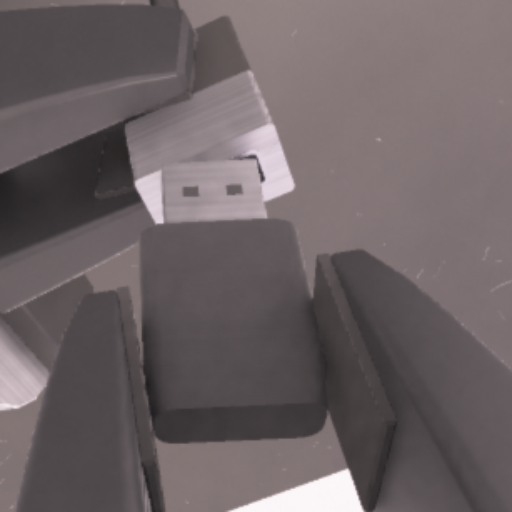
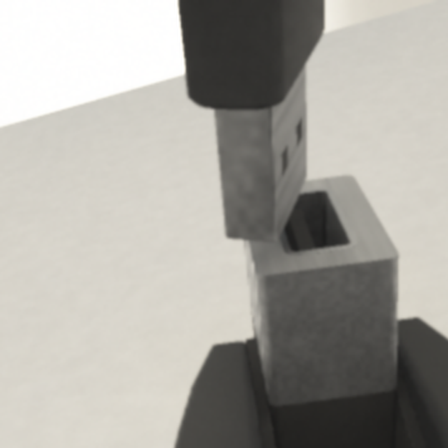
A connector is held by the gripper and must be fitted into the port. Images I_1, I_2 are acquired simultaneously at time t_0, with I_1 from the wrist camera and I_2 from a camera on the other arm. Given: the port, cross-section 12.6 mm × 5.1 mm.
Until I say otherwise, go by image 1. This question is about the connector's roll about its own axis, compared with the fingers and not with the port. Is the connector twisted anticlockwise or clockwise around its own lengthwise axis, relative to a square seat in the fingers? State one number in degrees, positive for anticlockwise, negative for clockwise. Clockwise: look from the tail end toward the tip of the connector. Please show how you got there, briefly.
Across its tip, its midline runs from (160, 176) to (255, 171)
Square in the fingers, that would run from (160, 178) to (255, 169)
So it's rolled about 4° clockwise
Answer: -4
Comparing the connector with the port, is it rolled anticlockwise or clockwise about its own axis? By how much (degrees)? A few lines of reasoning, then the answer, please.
Across its tip, its midline runs from (160, 176) to (255, 171)
Matched to the port, that would run from (164, 189) to (253, 158)
So it's rolled about 21° clockwise
Answer: Clockwise, 21°
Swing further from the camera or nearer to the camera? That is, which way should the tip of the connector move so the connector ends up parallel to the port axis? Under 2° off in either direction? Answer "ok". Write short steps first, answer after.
If it were straight, the connector would be seen about 38° from end-on
It's seen about 41° from end-on
Its tail end leans 41 - 38 = 3° further from the camera, so its tip points nearer to the camera
Answer: Further
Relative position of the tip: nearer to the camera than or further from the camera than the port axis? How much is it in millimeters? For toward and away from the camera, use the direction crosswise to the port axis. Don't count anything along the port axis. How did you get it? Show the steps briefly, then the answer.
Image 1: tip at (207, 174), port at (216, 185)
Image 2: tip at (268, 207), port at (309, 219)
Let g be the gap along the axis, d the offset away from image 1's camera, and s the offset to the right in image 1
s ≈ -0.6 mm
In image 1 it looks -1.7 mm out along the axis: 0.63 g + 0.78 d = -1.7
In image 2 it looks 1.3 mm out along the axis: 0.92 g + 0.01 d + 0.4 s = 1.3
Solving: g = 1.7 mm, d = -3.6 mm
Answer: Nearer, 3.6 mm
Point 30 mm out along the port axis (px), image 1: (266, 357)
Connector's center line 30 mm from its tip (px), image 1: (232, 365)
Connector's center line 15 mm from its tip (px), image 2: (259, 24)
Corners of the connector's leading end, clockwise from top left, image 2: (260, 174), (308, 177), (277, 244), (224, 240)
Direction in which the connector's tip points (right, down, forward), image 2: [0.08, 0.74, 0.67]
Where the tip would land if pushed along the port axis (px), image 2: (270, 226)
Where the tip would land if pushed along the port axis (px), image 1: (205, 165)
